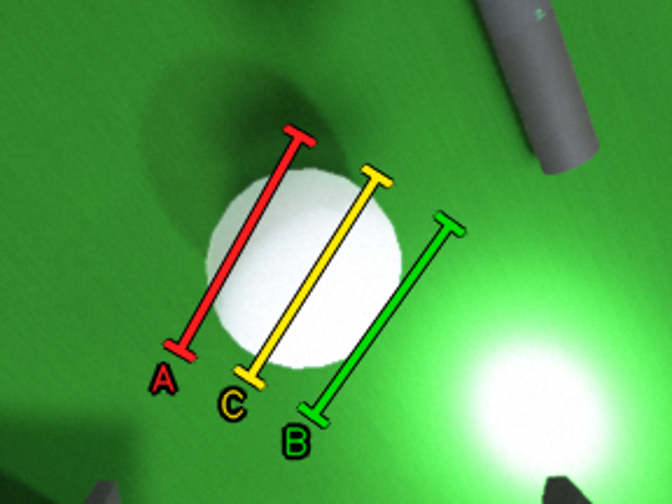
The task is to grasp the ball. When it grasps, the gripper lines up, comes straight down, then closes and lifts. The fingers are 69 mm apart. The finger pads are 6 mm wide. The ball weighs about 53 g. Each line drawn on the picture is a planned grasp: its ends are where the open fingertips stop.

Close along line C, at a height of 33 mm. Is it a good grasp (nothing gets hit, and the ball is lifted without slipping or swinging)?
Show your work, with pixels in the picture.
Open fingertips: (249, 377) and (377, 176)
Way in: clear.
The fingers overlap it by 22 mm from their tips.
Width at the pads: 53 mm
Once gripped, the pads press on it about 10° from head-on.
Weight: about 53 g
Center of mass: (303, 271), 2 mm horizontally from the middle of where it's gripped
The pads can hold that.
Answer: Yes
